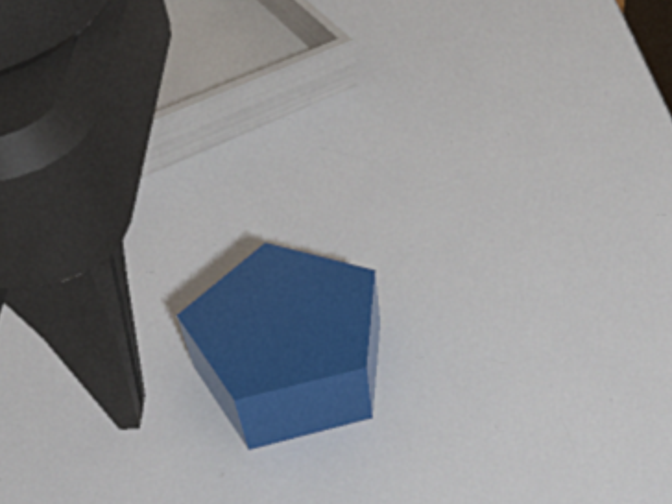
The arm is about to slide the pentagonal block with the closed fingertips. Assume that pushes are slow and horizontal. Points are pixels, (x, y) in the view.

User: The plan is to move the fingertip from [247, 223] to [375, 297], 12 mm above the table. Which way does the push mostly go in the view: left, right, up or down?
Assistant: right

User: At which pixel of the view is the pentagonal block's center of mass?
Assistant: [289, 342]

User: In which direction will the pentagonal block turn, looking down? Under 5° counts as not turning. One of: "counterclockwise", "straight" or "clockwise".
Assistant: clockwise
